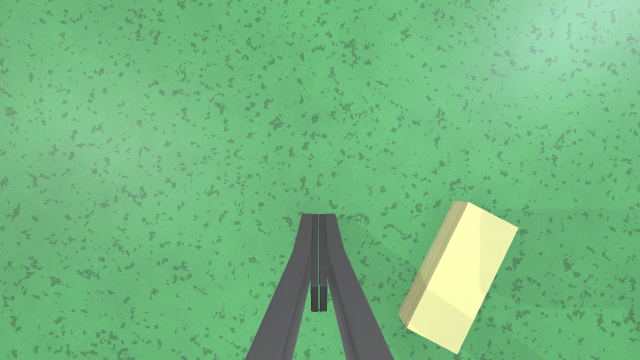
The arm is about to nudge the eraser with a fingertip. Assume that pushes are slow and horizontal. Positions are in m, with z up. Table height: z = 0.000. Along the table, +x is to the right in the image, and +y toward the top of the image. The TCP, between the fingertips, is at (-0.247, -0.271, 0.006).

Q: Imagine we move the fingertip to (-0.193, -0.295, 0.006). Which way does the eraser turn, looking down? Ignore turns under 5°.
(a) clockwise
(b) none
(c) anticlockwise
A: c

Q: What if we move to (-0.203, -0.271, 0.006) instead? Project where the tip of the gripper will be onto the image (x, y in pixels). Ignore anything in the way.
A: (422, 225)

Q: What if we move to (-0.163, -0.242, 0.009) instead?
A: (521, 155)

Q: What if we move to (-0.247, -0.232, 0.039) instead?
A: (318, 110)

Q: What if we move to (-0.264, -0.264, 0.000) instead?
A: (281, 207)
